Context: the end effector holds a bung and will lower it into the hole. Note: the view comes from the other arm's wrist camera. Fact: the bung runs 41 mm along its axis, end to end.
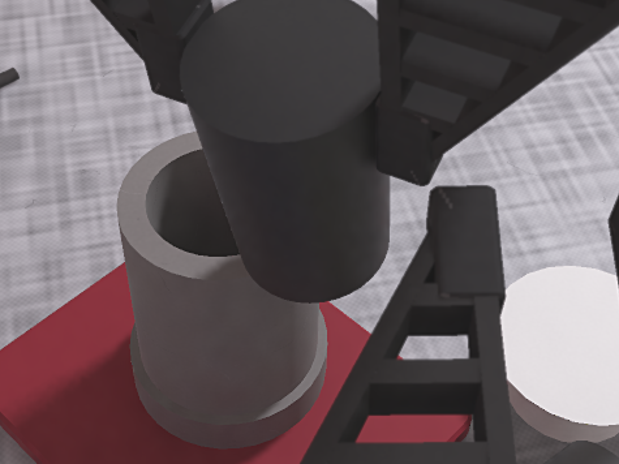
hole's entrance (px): (221, 199)
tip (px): (314, 237)
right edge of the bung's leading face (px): (389, 231)
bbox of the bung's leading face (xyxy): [240, 178, 389, 303]
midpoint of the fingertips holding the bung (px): (296, 116)
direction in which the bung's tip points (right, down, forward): [0.08, 0.60, 0.80]
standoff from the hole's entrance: 9 mm
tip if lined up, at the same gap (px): (218, 163)
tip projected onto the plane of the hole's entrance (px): (313, 273)

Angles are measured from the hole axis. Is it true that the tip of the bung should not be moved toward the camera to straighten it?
No

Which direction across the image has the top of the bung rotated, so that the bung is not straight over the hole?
Left

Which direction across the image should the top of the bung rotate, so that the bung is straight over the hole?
Right

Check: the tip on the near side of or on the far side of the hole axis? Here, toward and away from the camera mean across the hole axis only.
near side

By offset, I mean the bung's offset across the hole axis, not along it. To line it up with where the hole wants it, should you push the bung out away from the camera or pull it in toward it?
Push out
